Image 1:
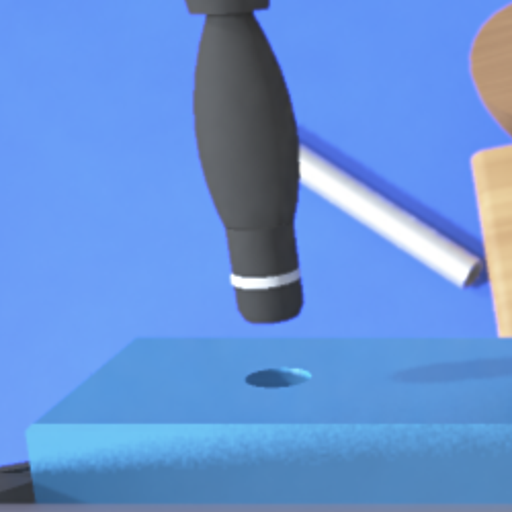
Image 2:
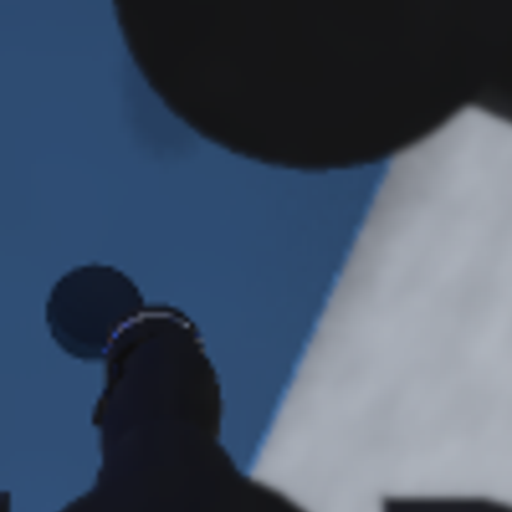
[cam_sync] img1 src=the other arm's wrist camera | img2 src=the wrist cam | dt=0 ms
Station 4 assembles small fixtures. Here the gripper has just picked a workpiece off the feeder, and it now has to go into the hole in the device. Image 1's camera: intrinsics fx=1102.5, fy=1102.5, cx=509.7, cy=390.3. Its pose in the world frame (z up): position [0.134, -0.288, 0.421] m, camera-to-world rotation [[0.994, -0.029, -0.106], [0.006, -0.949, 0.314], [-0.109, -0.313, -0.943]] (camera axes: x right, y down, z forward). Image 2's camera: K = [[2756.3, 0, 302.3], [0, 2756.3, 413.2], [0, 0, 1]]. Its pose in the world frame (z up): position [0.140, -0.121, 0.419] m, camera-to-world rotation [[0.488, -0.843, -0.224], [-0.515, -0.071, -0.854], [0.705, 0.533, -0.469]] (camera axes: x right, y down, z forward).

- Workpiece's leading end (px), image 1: [272, 315]
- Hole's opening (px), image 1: [277, 377]
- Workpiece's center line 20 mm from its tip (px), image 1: [238, 74]
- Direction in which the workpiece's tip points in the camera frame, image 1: [0.05, 0.92, 0.38]
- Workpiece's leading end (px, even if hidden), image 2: [153, 347]
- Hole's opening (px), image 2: [95, 313]
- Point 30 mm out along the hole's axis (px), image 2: [72, 419]
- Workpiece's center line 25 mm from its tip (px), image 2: [166, 480]
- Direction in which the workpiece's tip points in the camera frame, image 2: [-0.08, -0.28, 0.96]
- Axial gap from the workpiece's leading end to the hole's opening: 7 mm
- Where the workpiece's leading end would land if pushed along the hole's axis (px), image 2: [155, 326]
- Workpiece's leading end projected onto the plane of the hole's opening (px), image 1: [277, 390]
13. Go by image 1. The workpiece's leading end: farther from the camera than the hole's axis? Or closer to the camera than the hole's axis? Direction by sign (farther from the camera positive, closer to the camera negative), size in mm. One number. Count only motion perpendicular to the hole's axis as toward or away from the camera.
-4
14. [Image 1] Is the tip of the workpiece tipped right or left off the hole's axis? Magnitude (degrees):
Right, 4 degrees
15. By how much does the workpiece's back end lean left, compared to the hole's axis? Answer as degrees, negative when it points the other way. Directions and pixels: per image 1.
4
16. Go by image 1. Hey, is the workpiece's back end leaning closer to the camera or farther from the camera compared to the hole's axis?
Closer
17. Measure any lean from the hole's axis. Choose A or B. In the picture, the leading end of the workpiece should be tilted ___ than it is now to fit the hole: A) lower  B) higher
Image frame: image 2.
A
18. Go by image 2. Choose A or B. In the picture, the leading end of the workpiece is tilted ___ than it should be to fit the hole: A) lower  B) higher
B
